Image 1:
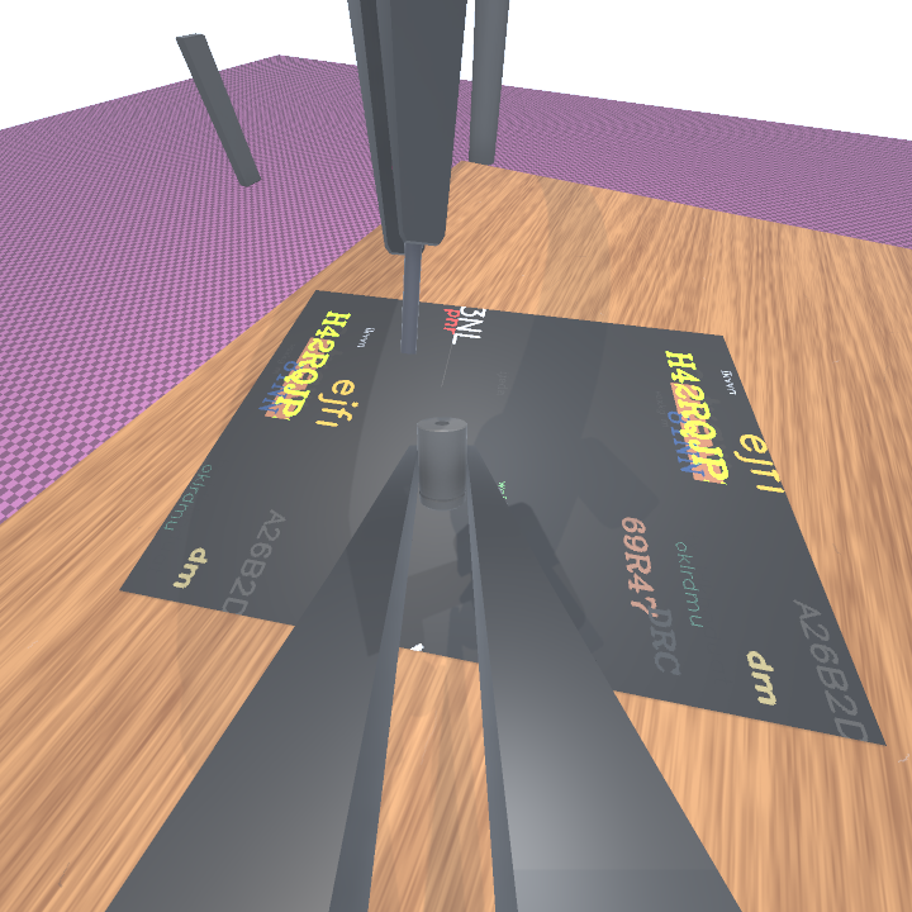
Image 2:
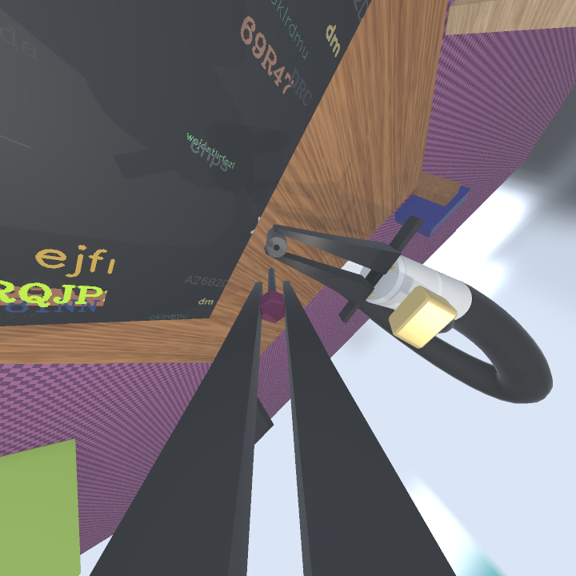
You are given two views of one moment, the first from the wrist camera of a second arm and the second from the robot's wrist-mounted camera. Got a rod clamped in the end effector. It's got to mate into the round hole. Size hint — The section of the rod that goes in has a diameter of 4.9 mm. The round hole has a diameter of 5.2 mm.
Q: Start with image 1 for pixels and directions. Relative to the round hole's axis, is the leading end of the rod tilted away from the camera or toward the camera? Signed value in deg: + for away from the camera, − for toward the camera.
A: -1
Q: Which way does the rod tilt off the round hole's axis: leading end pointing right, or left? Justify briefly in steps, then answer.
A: Leading end at (408, 353)
20 mm back along its center line: (411, 281)
If it were straight, that would be at (405, 281)
The difference has a component of 6.7 px right
At about 3.43 px/mm, that's 6.7 / 3.43 = 2.0 mm
Its back end leans asin(2.0 / 20) = 6° that way, so its leading end points left
Answer: left
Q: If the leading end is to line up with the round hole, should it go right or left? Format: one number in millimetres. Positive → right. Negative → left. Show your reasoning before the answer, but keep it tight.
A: Leading end at (408, 353), round hole at (442, 423)
Gap along the axis ≈ 22.8 mm
Pushed straight in, it lands at (411, 423)
Its miss has a component of 30.3 px left
Scale that way ≈ 2.91 px/mm
Offset = 30.3 / 2.91 = 10.4 mm
Answer: 10.4
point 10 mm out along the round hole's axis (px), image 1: (441, 394)
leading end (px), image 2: (271, 271)
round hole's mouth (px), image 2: (276, 247)
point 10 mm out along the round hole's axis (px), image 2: (276, 252)
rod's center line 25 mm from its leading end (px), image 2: (271, 285)
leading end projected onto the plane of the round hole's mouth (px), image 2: (271, 258)
